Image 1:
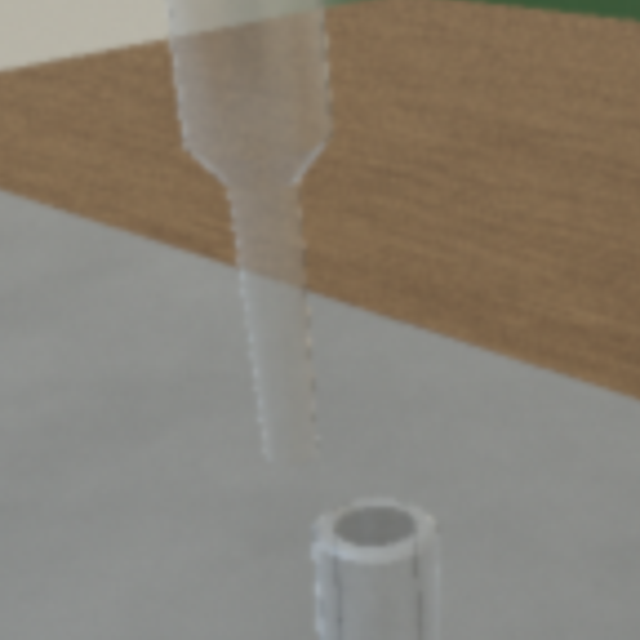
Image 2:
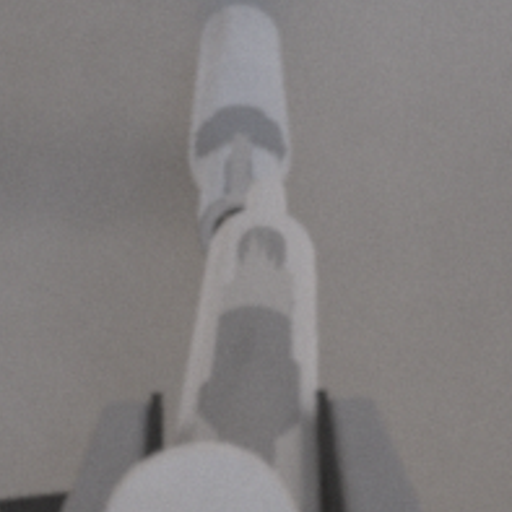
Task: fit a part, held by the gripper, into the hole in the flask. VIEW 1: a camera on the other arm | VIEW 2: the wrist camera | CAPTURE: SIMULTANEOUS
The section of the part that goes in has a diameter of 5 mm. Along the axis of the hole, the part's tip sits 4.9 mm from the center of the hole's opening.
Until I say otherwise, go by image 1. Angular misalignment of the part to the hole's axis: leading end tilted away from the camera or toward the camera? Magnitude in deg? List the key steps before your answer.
Leading end at [291, 453]
30 mm back along its center line: [250, 57]
If it were straight, that would be at [264, 52]
The difference has a component of 2.9 px toward the camera
At about 2.88 px/mm, that's 2.9 / 2.88 = 1.0 mm
Its rear end leans asin(1.0 / 30) = 2° that way, so its leading end points away from the camera
=> away, 2°

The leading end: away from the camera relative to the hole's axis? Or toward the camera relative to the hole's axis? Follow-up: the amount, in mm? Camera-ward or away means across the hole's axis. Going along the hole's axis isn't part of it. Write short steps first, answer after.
Image 1: leading end at [291, 453], hole at [375, 526]
Image 2: leading end at [266, 194], hole at [239, 234]
Let g be the gap along the axis, d the offset away from image 1's camera, and s the offset to the right in image 1
s ≈ -6.0 mm
In image 1 it looks 5.8 mm out along the axis: 0.88 g + 0.48 d + 0.01 s = 5.8
In image 2 it looks 3.0 mm across the axis (right is positive): 1.0 d + 0.05 s = 3.0
Solving: g = 4.9 mm, d = 3.3 mm
=> away, 3.3 mm

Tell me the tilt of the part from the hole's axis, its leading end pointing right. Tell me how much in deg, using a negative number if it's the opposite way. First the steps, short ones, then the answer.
Leading end at [291, 453]
30 mm back along its center line: [250, 57]
If it were straight, that would be at [264, 52]
The difference has a component of 14.2 px left
At about 14.95 px/mm, that's 14.2 / 14.95 = 0.9 mm
Its rear end leans asin(0.9 / 30) = 2° that way, so its leading end points right
=> 2

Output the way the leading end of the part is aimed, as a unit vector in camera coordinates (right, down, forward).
[0.07, 0.88, 0.46]

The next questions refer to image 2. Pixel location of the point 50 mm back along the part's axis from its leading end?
[254, 350]

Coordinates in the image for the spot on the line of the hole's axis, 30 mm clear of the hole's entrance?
[239, 330]

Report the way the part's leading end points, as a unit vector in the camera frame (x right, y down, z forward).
[0.05, -0.14, 0.99]

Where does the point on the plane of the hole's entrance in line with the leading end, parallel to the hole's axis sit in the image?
[266, 182]

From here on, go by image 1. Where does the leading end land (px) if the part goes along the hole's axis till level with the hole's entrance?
[295, 510]
